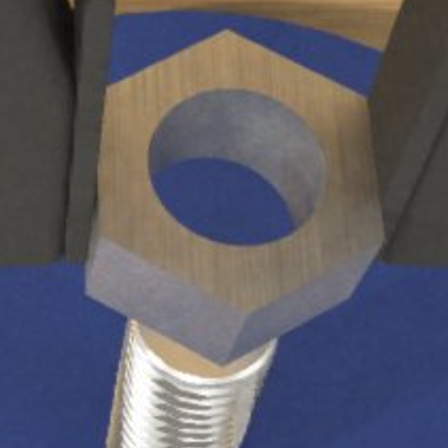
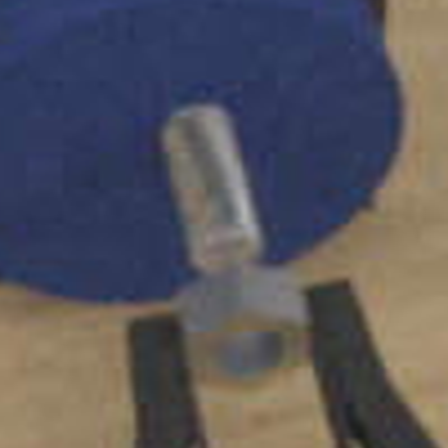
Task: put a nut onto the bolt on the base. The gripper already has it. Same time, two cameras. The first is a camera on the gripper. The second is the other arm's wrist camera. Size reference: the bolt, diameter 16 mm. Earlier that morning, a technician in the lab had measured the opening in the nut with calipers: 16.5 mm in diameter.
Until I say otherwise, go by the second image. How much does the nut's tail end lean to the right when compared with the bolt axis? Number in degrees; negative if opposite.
-1
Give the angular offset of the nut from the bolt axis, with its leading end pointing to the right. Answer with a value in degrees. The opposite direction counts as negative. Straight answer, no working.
1
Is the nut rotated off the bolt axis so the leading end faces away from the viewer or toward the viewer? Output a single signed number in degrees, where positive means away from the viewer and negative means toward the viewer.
5
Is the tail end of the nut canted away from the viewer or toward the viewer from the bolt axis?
toward
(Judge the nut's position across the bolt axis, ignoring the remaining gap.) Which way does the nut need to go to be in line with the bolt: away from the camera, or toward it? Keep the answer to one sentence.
It needs to go toward the camera.
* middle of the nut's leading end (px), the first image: (212, 229)
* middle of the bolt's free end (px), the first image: (205, 315)
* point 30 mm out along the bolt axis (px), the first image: (248, 155)
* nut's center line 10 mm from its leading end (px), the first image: (230, 183)
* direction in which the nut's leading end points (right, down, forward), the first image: [-0.03, 0.43, 0.90]
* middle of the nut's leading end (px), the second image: (238, 303)
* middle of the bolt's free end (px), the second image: (227, 254)
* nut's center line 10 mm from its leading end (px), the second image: (246, 340)
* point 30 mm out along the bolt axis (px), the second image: (255, 371)
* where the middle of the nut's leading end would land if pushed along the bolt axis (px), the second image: (228, 265)
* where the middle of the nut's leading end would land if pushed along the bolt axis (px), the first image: (200, 279)
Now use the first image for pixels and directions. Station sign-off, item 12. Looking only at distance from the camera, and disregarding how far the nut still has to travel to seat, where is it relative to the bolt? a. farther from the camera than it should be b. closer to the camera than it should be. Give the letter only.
a
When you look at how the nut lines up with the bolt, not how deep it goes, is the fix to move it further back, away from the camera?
No
